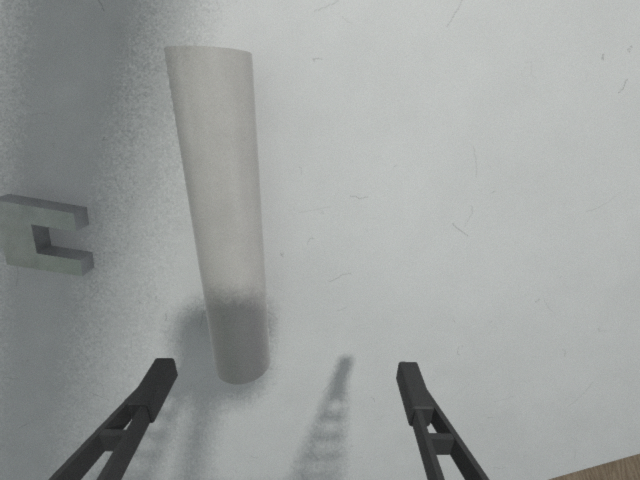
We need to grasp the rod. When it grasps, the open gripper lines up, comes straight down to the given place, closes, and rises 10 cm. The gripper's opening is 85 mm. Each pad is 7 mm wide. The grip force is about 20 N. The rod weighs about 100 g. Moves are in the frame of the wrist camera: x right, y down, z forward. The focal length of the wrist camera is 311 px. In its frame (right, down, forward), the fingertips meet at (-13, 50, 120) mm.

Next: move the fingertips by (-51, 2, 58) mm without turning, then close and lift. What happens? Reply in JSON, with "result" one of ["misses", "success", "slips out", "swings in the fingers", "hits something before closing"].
{"result": "success"}
